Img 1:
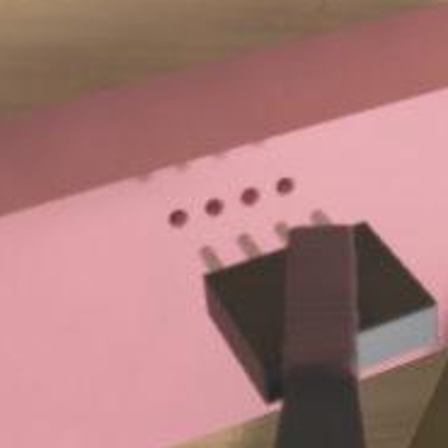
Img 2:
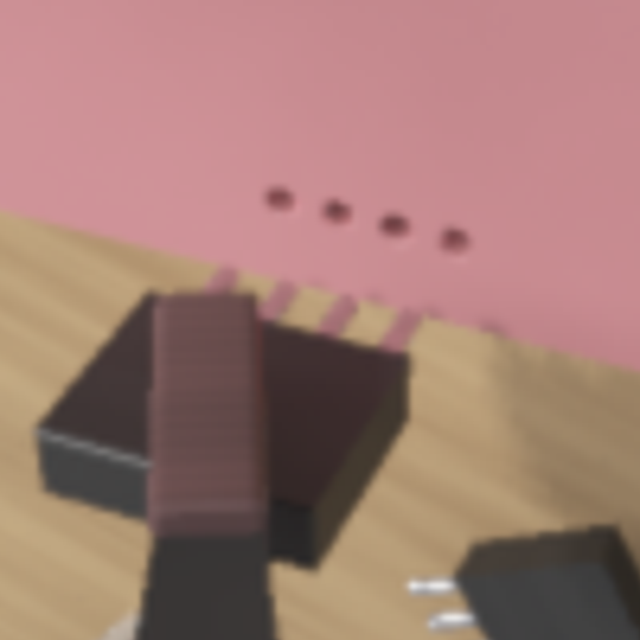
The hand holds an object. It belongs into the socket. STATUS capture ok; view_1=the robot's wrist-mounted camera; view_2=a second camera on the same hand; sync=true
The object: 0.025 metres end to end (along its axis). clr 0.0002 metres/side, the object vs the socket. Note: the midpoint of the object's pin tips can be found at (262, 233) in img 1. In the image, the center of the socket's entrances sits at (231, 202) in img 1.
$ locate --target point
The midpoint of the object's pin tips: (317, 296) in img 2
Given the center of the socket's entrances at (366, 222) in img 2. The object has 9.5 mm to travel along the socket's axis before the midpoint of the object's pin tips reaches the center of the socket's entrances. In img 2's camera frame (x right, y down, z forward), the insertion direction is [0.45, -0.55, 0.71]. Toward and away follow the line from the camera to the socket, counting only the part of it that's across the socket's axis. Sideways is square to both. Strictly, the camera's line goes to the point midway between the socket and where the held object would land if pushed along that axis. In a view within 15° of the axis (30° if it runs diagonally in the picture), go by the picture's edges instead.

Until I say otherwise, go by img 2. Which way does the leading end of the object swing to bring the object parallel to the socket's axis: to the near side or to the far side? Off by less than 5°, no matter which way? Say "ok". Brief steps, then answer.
If it were straight, the object would be seen about 43° from end-on
It's seen about 43° from end-on
Its back end leans 43 - 43 = 0°
=> ok

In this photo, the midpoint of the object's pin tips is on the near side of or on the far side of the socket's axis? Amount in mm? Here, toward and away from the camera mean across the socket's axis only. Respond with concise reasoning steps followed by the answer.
Img 2: leading end at (317, 296), socket at (366, 222)
Img 1: leading end at (262, 233), socket at (231, 202)
Let g be the gap along the axis, d the offset away from img 2's camera, and s the offset to the right in img 2
s ≈ 0.2 mm
In img 2 it looks 6.9 mm out along the axis: 0.65 g + 0.76 d = 6.9
In img 1 it looks 5.4 mm out along the axis: 0.63 g - 0.47 d - 0.62 s = 5.4
Solving: g = 9.5 mm, d = 1.0 mm
=> far side, 1.0 mm
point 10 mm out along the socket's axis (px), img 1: (262, 242)
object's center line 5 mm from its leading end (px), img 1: (278, 255)
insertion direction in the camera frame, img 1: [-0.42, -0.51, 0.75]
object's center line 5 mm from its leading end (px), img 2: (291, 333)
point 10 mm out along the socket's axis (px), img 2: (318, 291)
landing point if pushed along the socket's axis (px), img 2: (363, 231)
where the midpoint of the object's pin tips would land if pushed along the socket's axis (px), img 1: (233, 195)

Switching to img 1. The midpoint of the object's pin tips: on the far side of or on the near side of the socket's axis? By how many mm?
near side, 0.8 mm

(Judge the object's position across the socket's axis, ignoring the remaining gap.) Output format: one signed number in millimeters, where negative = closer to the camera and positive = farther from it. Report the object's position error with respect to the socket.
-0.8
